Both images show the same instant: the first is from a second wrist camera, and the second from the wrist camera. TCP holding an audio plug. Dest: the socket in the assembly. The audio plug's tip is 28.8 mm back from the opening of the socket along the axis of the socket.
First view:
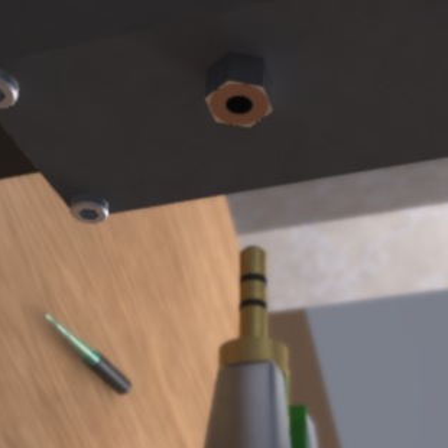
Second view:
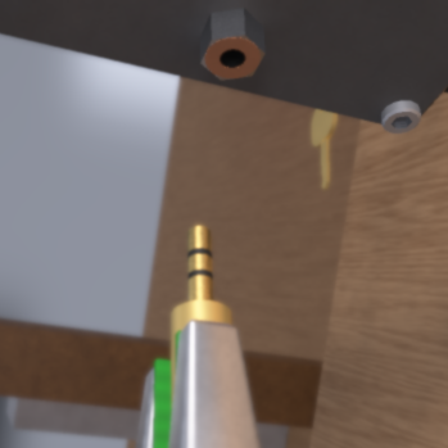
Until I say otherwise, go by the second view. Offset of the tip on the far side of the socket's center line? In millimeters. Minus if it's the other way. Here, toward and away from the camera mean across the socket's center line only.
+3.4
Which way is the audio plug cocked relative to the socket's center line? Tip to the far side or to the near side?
Far side
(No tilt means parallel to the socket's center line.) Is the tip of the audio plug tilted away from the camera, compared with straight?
Yes
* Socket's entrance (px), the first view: (239, 104)
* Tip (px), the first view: (253, 250)
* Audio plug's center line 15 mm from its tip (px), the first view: (253, 358)
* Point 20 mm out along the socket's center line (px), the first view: (236, 219)
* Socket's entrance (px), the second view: (232, 58)
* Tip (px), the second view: (199, 229)
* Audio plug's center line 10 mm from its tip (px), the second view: (200, 289)
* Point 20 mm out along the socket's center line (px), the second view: (235, 164)
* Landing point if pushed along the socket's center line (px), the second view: (197, 75)
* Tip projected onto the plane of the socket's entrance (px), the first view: (255, 74)
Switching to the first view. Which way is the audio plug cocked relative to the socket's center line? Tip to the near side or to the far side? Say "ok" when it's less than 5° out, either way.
ok
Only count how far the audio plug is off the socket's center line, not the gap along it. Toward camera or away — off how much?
6.1 mm toward the camera.
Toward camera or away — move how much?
6.1 mm away from the camera.
